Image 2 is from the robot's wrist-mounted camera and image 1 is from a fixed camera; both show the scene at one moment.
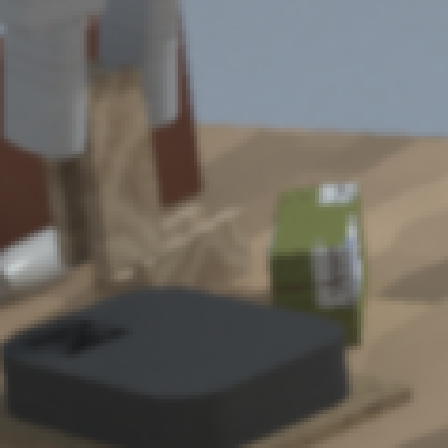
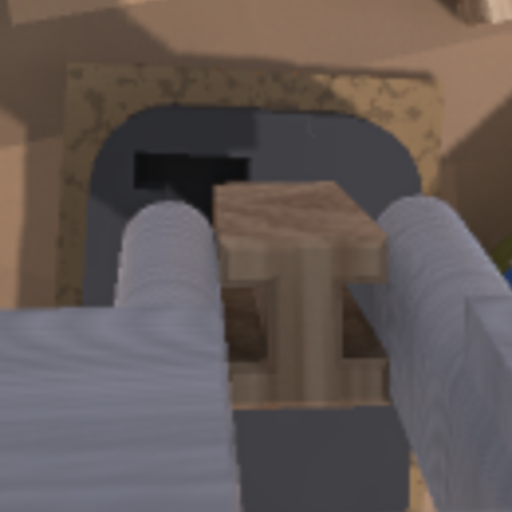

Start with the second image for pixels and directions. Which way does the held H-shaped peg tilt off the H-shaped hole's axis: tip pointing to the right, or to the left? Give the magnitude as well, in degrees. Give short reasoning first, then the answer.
Tip at (275, 242)
30 mm back along its center line: (296, 298)
If it were straight, that would be at (299, 299)
The difference has a component of 3.6 px to the left
At about 10.34 px/mm, that's 3.6 / 10.34 = 0.3 mm
Its tail end leans asin(0.3 / 30) = 1° that way, so its tip points to the right
Answer: 1° right
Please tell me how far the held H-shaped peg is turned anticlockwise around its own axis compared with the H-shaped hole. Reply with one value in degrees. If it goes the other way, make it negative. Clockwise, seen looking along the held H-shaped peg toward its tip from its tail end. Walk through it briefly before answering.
Across its tip, its midline runs from (221, 243) to (328, 241)
Matched to the H-shaped hole, that would run from (221, 240) to (328, 245)
So it's rolled about 4° anticlockwise
Answer: 4
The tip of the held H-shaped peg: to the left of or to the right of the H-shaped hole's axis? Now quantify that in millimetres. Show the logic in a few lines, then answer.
Tip at (275, 242), H-shaped hole at (190, 213)
Gap along the axis ≈ 13.4 mm
Pushed straight in, it lands at (267, 224)
Its miss has a component of 77.5 px to the right
Scale that way ≈ 7.34 px/mm
Offset = 77.5 / 7.34 = 10.6 mm
Answer: 10.6 mm right
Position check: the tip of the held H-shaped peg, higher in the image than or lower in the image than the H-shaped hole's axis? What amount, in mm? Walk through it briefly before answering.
Tip at (275, 242), H-shaped hole at (190, 213)
Gap along the axis ≈ 13.4 mm
Pushed straight in, it lands at (267, 224)
Its miss has a component of 12.2 px toward the bottom of the picture
Scale that way ≈ 7.37 px/mm
Offset = 12.2 / 7.37 = 1.7 mm
Answer: 1.7 mm lower
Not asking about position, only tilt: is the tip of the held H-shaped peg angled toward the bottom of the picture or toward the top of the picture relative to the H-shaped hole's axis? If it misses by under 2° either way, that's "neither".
neither
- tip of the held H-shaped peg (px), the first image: (113, 260)
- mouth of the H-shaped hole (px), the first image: (76, 338)
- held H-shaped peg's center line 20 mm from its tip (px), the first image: (99, 165)
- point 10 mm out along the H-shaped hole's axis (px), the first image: (69, 290)
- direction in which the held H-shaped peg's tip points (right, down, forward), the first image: [0.08, 0.97, 0.24]
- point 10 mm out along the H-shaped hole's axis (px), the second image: (190, 225)
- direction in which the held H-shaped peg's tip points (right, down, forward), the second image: [-0.02, 0.02, 1.00]
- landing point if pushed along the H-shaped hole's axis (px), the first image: (122, 322)
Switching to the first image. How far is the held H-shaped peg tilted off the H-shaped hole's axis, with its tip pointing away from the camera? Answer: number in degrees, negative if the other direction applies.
0
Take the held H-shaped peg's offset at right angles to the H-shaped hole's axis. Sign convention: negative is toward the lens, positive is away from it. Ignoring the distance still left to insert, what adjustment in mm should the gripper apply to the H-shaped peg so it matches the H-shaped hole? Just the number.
-5.3
